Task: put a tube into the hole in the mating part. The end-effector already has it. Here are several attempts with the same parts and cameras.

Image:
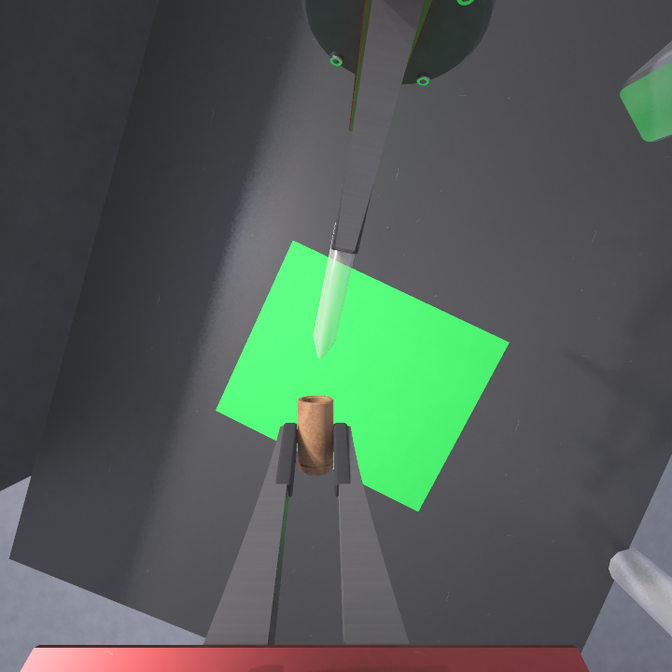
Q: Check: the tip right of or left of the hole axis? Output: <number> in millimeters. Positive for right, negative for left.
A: 2.1
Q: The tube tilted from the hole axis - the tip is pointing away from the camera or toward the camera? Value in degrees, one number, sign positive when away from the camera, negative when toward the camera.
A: 17
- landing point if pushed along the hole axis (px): (320, 398)
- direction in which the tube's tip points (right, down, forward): [-0.20, 0.94, 0.28]
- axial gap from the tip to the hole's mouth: 17.5 mm

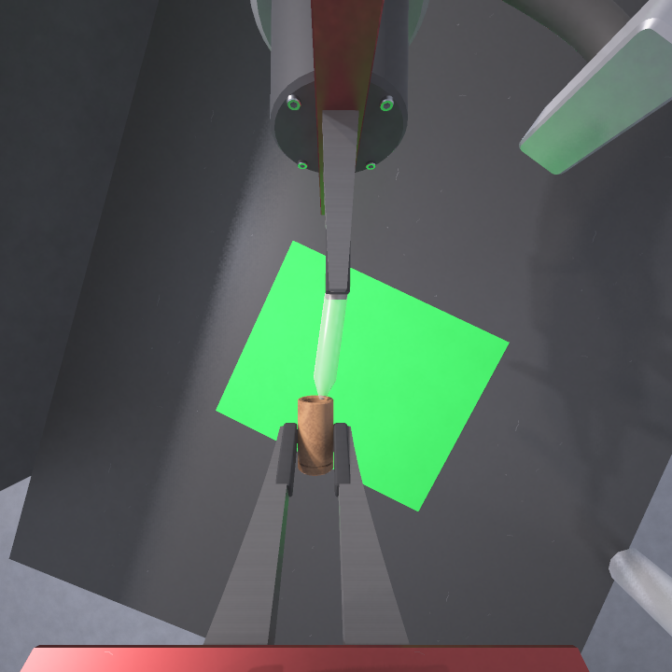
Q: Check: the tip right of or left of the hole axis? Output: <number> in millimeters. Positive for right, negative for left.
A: 2.6
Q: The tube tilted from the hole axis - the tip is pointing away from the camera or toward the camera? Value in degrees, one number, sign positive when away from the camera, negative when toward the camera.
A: 0
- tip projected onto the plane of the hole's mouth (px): (322, 399)
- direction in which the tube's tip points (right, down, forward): [-0.14, 0.99, 0.00]
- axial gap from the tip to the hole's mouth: 0.3 mm

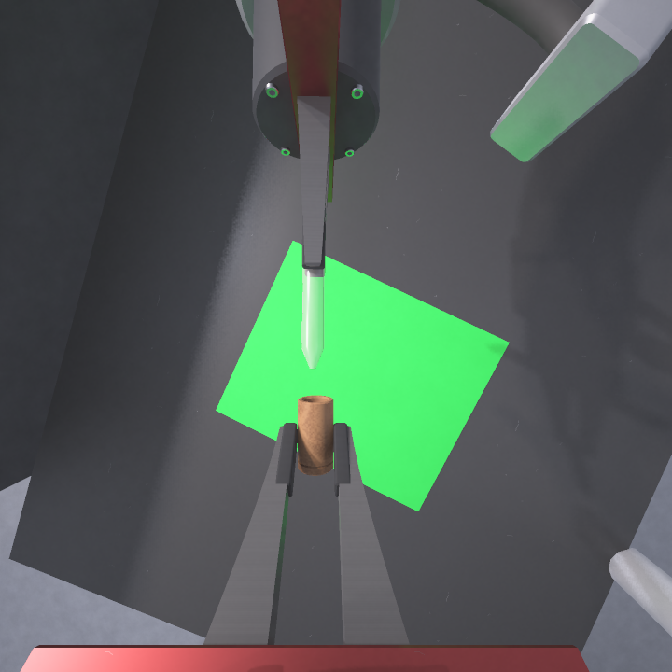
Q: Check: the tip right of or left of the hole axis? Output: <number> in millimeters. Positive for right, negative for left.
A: -1.2
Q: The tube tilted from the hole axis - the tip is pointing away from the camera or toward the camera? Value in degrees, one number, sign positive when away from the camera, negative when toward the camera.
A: -11
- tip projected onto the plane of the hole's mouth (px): (312, 399)
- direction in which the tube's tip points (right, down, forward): [0.00, 0.98, -0.20]
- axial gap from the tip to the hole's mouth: 12.8 mm

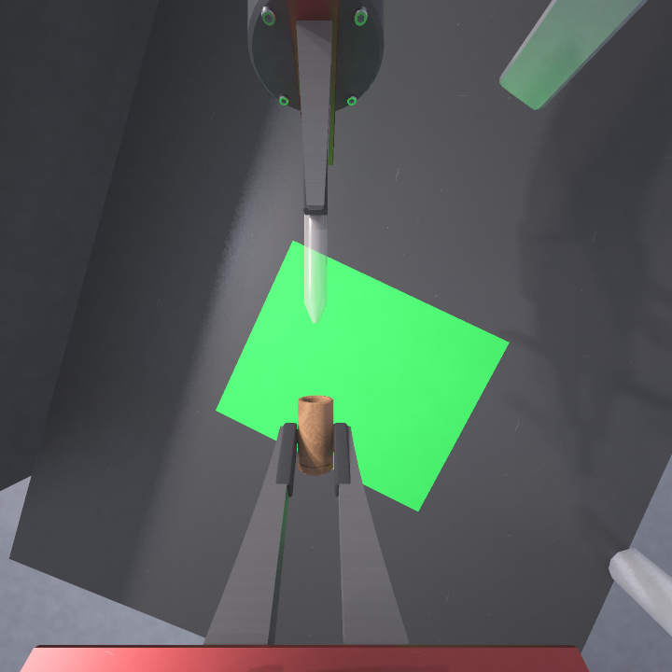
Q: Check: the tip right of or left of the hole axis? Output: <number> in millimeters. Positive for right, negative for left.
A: 0.0
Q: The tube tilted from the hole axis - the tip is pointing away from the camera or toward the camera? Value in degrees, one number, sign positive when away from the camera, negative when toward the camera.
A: 0
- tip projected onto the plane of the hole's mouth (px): (315, 399)
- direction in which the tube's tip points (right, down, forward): [0.00, 1.00, 0.00]
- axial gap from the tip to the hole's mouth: 31.6 mm

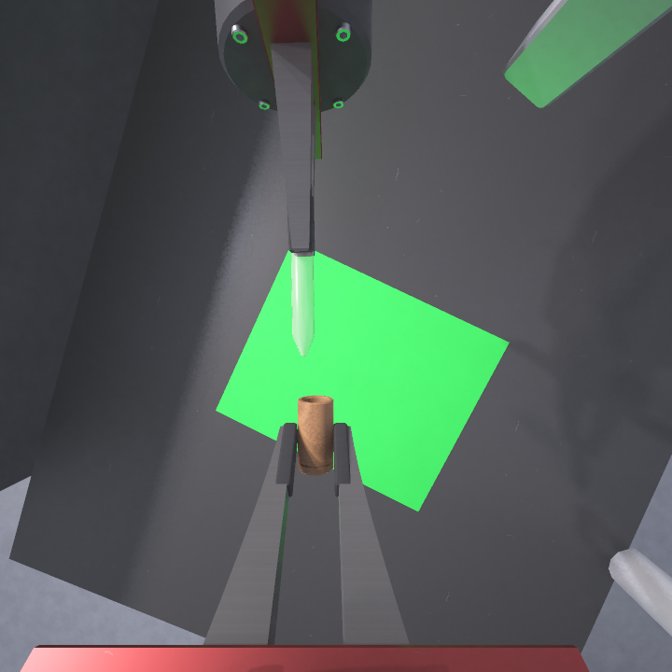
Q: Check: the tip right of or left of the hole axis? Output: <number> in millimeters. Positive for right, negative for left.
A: -4.9
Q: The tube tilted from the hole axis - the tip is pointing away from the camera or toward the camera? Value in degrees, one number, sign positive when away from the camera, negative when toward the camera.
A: 0
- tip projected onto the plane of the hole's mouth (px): (303, 398)
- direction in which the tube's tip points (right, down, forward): [0.02, 1.00, -0.01]
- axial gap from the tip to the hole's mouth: 17.9 mm
